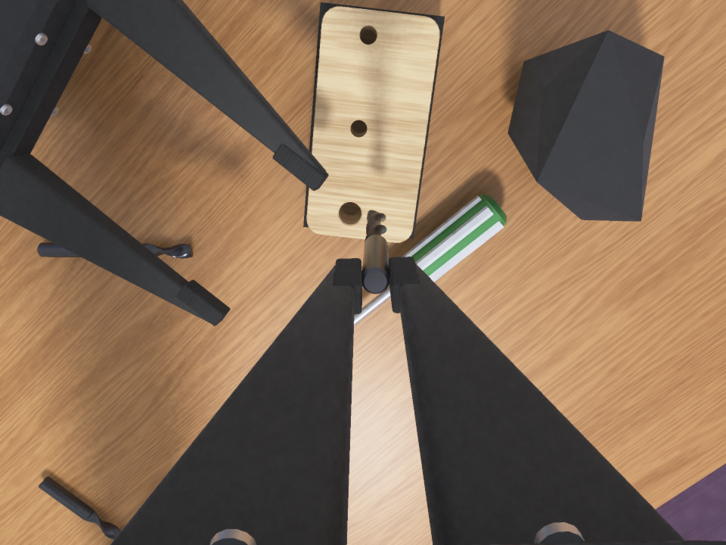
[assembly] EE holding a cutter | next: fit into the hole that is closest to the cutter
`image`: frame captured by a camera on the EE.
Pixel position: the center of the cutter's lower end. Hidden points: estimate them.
[376, 215]
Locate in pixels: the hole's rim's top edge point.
[350, 202]
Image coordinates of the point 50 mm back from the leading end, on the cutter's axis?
[376, 246]
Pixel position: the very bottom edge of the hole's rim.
[350, 224]
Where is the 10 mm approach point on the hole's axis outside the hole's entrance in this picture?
[349, 218]
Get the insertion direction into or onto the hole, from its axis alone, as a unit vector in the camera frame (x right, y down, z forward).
[0.02, -0.32, 0.95]
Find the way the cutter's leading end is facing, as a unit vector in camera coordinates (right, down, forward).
[0.03, -0.32, 0.95]
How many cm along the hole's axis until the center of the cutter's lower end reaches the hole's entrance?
Can't tell exactly from nearly end-on: roughly 0.3 to 3.1 cm. A side view would help.
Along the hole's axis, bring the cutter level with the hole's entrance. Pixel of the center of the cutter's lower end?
[376, 205]
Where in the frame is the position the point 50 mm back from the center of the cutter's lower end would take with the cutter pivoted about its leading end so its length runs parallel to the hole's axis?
[377, 246]
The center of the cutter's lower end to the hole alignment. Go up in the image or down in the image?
Down
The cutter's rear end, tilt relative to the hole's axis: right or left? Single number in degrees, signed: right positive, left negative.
-1
